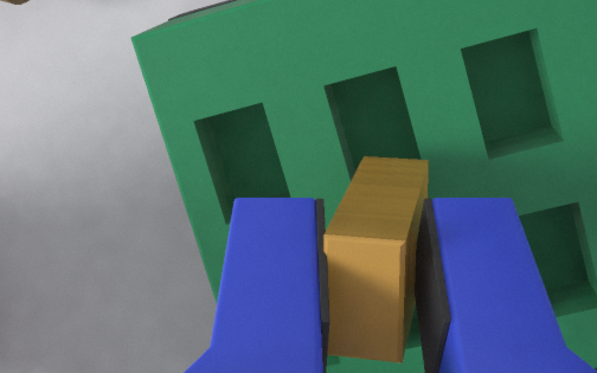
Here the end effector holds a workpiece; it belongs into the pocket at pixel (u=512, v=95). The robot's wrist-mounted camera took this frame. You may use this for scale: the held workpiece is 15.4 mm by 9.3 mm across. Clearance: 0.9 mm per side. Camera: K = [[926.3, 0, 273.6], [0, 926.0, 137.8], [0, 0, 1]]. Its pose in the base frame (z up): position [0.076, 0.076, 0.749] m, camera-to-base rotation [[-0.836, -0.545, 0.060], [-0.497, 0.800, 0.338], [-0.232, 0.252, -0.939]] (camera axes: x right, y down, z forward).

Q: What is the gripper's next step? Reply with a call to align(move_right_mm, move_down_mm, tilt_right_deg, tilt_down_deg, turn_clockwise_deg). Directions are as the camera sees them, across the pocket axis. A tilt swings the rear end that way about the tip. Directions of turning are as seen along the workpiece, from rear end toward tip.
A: align(16.5, -16.1, 7, -3, -16)
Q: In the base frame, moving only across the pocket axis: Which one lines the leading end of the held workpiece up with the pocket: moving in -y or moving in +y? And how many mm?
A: 22.2 mm -y
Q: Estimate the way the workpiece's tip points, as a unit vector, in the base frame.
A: [0.01, -0.03, -1.00]
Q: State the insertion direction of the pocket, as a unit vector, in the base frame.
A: [0.08, 0.09, -0.99]
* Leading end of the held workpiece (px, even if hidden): (395, 207)
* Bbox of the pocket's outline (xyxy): [460, 27, 564, 159]
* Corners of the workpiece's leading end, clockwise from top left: (368, 159), (425, 162), (421, 254), (366, 249)
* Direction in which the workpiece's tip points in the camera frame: [0.24, -0.28, 0.93]
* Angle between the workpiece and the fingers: 31°
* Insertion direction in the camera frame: [0.12, -0.22, 0.97]
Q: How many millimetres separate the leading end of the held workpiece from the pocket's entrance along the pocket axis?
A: Unclear from nearly end-on: roughly 0 to 12 mm. A side view would help.
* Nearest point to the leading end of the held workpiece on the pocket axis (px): (517, 101)
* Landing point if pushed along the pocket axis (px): (394, 197)
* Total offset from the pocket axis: 23.1 mm
